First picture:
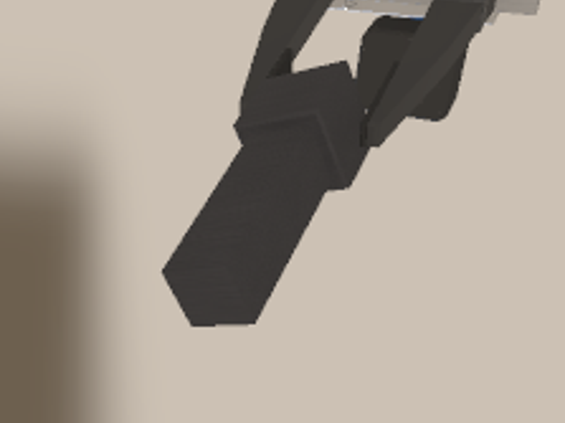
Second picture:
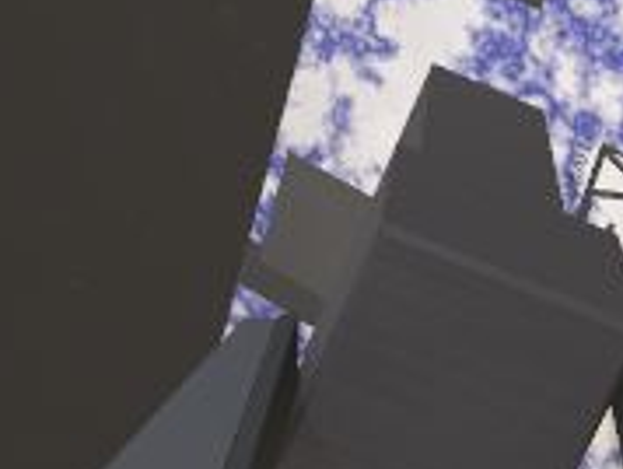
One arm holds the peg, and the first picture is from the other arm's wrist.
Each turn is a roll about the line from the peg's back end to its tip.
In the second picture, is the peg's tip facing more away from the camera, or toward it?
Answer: away

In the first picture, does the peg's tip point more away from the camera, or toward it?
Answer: toward

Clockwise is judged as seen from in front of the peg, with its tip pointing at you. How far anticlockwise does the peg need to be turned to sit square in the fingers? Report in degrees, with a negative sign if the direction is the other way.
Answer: -22

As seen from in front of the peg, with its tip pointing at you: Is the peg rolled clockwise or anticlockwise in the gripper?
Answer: anticlockwise
